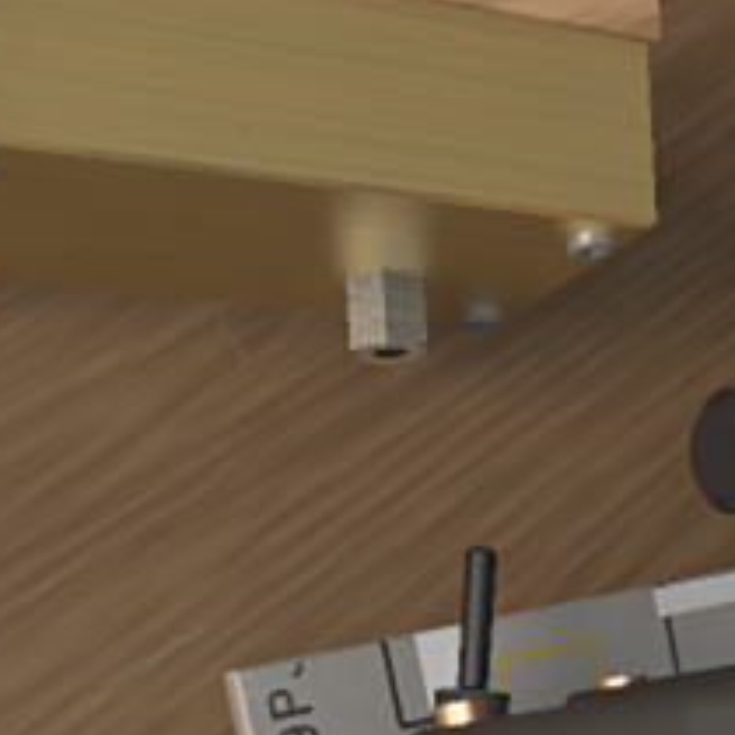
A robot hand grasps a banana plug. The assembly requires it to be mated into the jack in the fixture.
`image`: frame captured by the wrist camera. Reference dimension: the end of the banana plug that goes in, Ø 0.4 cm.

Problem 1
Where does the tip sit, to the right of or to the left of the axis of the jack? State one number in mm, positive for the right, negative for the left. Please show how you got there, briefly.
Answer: Tip at (481, 548), jack at (391, 353)
Gap along the axis ≈ 25.3 mm
Pushed straight in, it lands at (469, 344)
Its miss has a component of 78.6 px to the right
Scale that way ≈ 7.99 px/mm
Offset = 78.6 / 7.99 = 9.8 mm
Answer: 9.8
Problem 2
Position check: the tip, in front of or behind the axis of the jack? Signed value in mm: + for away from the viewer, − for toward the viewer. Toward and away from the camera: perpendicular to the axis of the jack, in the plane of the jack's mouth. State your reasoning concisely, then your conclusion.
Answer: Tip at (481, 548), jack at (391, 353)
Gap along the axis ≈ 25.3 mm
Pushed straight in, it lands at (469, 344)
Its miss has a component of 3.5 px toward the viewer
Scale that way ≈ 2.28 px/mm
Offset = 3.5 / 2.28 = 1.5 mm
Answer: -1.5
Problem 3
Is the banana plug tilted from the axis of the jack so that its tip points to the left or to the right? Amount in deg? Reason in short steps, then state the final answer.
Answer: Tip at (481, 548)
10 mm back along its center line: (476, 628)
If it were straight, that would be at (486, 628)
The difference has a component of 9.9 px to the left
At about 7.97 px/mm, that's 9.9 / 7.97 = 1.2 mm
Its tail end leans asin(1.2 / 10) = 7° that way, so its tip points to the right
Answer: Right, 7°
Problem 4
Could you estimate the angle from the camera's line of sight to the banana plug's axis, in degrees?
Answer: 80°
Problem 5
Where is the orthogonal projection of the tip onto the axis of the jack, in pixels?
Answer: (403, 555)
